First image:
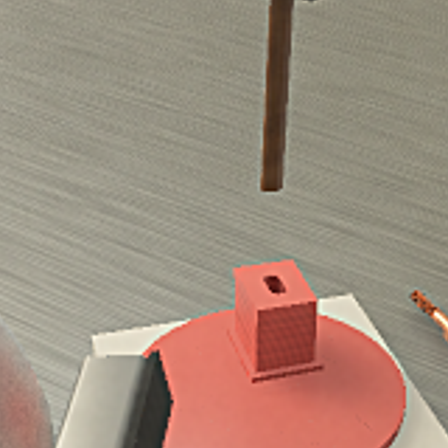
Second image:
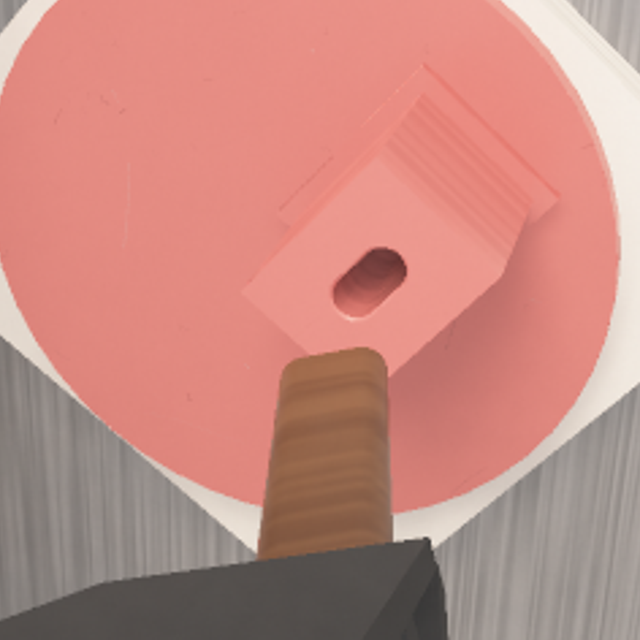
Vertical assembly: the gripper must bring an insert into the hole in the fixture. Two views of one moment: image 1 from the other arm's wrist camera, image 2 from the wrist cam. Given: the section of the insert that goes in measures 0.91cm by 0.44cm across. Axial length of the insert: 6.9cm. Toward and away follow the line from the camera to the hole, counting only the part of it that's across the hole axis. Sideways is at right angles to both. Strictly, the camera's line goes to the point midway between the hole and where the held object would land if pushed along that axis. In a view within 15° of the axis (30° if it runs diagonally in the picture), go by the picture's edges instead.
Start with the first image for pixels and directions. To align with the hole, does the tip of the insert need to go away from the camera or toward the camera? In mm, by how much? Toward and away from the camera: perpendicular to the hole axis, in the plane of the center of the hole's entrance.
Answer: 5.4 mm toward
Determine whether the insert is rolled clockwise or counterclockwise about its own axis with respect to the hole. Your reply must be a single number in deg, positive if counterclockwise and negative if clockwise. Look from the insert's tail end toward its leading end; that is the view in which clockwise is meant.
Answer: -37
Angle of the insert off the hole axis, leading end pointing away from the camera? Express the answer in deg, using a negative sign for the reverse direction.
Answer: -16
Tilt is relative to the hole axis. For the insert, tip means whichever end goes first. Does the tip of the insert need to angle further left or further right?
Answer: Further right
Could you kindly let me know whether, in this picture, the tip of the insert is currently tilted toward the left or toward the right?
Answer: The tip is tilted toward the left.
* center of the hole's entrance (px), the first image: (275, 284)
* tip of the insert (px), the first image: (271, 188)
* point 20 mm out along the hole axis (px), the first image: (277, 219)
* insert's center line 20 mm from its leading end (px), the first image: (275, 111)
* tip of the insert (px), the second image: (334, 376)
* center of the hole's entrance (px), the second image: (368, 284)
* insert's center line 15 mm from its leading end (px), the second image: (330, 453)
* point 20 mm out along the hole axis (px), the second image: (312, 378)
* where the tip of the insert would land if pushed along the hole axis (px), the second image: (405, 251)
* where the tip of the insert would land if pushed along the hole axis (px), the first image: (269, 273)
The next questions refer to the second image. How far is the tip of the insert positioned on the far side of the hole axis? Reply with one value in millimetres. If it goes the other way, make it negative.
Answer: -5.4
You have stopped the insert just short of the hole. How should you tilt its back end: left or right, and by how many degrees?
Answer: Left, 10°
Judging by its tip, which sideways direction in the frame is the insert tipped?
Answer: Left
